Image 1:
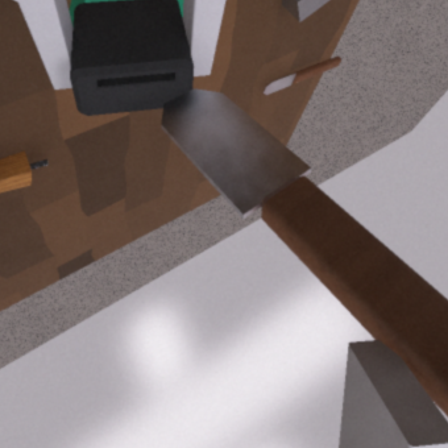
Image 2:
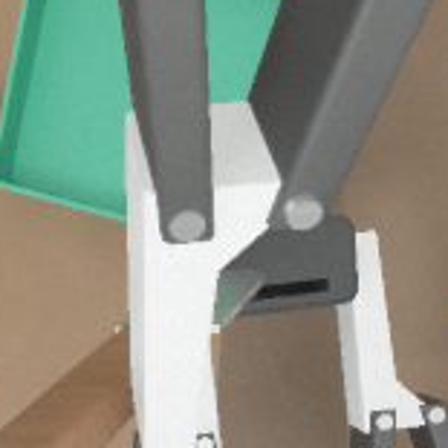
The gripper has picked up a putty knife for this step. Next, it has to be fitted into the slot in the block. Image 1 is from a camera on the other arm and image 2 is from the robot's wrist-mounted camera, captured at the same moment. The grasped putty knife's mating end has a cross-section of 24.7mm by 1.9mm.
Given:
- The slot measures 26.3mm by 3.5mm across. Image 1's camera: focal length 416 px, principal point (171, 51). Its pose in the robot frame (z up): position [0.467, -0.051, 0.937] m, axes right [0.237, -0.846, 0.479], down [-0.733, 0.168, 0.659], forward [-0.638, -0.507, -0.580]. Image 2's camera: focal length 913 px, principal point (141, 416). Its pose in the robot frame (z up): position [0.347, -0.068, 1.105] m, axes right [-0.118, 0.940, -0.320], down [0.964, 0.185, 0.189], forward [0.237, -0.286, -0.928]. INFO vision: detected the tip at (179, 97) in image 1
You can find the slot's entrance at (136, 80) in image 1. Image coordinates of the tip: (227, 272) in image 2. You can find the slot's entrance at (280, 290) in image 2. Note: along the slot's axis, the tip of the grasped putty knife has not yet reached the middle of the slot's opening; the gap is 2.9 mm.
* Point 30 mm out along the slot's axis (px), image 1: (144, 157)
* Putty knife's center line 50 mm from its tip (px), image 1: (286, 199)
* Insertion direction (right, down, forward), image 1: [-0.13, -0.67, 0.73]
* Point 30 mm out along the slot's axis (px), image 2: (305, 304)
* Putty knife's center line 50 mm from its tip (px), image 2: (162, 334)
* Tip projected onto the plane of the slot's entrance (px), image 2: (226, 271)
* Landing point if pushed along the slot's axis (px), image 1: (178, 90)
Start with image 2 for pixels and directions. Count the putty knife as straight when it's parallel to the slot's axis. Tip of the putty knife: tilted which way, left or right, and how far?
24° to the right
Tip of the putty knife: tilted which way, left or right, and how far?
24° to the right
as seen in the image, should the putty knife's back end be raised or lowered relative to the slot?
it should be raised.
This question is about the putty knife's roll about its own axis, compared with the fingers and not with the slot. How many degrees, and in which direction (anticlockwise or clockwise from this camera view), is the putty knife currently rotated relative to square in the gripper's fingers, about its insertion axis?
6°, anticlockwise
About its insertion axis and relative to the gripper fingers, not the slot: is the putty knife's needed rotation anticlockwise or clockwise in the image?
clockwise
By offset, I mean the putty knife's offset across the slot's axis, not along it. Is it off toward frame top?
Yes
